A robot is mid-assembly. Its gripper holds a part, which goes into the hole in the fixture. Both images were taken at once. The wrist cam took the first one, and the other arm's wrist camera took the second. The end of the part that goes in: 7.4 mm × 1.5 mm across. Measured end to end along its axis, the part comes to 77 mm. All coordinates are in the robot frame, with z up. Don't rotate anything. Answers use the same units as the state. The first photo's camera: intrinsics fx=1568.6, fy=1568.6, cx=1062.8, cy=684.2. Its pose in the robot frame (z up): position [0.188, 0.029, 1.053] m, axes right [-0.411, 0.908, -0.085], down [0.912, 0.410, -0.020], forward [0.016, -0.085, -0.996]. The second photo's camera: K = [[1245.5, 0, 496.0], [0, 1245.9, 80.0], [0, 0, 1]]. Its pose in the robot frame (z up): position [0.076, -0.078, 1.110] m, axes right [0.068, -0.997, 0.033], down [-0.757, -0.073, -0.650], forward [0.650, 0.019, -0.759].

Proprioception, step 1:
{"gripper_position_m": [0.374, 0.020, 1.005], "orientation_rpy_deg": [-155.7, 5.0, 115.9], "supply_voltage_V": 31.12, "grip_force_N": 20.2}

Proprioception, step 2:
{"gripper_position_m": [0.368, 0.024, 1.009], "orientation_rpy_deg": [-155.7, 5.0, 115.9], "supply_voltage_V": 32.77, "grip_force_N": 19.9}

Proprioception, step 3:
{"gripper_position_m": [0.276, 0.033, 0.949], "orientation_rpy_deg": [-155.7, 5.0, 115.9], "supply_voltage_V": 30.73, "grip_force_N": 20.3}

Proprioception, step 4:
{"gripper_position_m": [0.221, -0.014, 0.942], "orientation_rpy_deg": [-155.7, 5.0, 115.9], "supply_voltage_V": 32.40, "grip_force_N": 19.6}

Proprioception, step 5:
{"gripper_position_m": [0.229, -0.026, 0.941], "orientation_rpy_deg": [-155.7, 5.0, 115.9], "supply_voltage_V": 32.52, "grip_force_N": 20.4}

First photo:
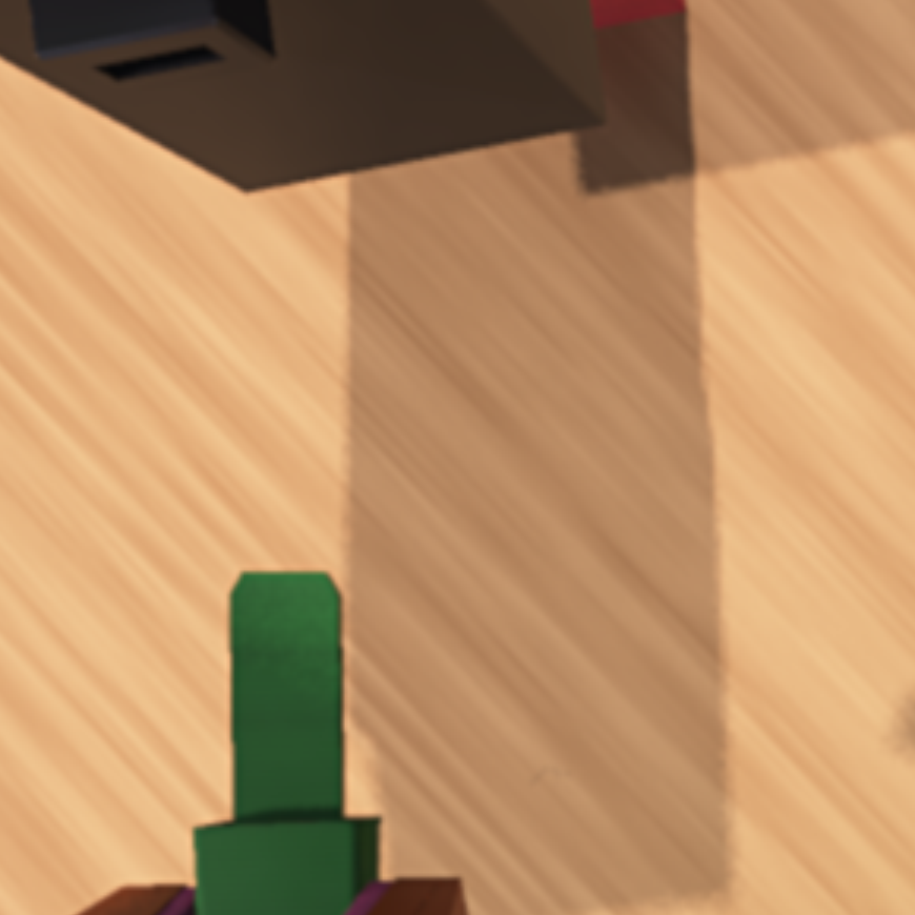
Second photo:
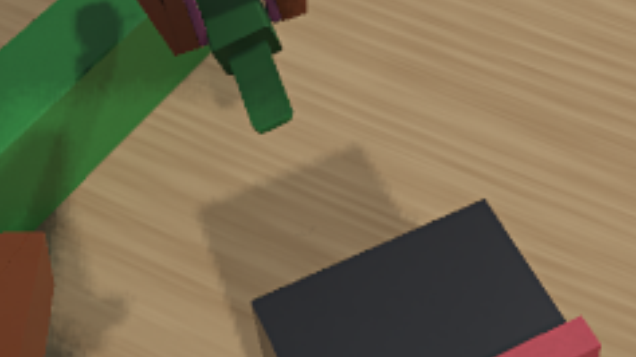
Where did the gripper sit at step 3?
[0.276, 0.033, 0.949]
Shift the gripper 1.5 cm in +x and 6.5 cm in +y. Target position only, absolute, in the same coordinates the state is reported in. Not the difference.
[0.244, 0.039, 0.941]
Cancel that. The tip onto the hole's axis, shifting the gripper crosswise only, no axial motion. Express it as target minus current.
[0.000, 0.000, 0.006]
